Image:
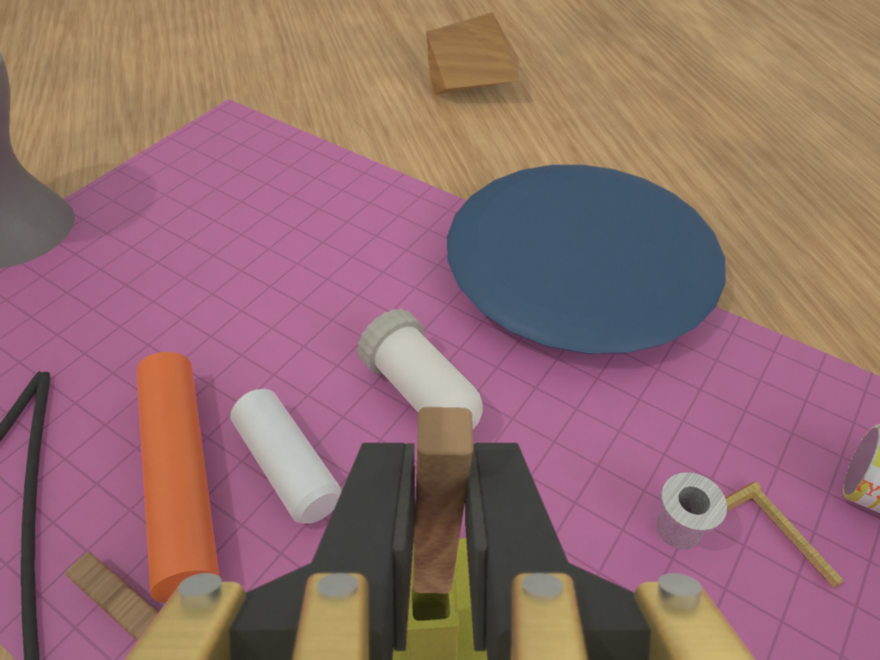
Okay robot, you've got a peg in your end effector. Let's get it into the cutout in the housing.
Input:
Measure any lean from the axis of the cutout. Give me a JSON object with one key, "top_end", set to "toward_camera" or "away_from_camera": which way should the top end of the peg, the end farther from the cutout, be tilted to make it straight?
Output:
{"top_end": "away_from_camera"}

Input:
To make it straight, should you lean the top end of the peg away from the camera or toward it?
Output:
away

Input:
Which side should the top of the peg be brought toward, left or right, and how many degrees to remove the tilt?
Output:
Left, 2°

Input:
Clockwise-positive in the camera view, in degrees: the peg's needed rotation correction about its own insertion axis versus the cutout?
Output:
-4°
